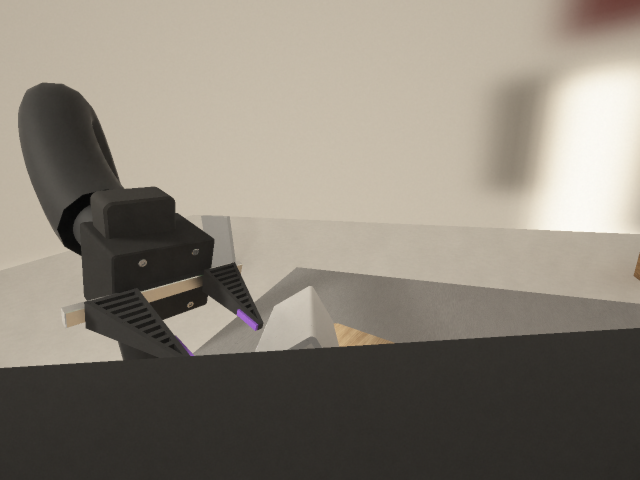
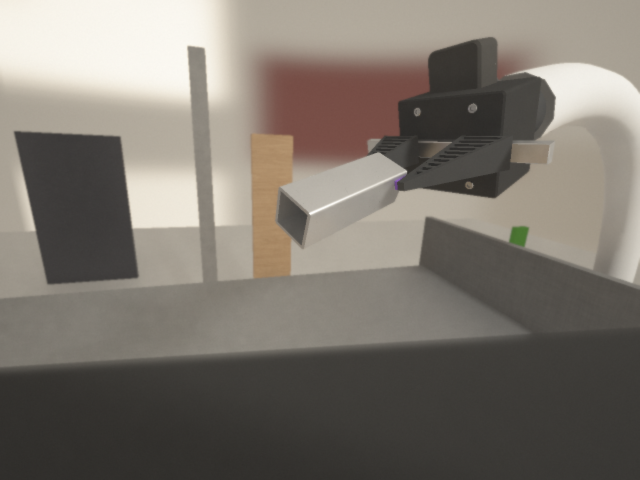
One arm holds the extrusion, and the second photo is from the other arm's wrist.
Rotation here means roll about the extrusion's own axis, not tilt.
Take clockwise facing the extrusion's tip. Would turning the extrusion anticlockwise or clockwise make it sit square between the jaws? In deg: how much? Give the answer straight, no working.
anticlockwise, 27°
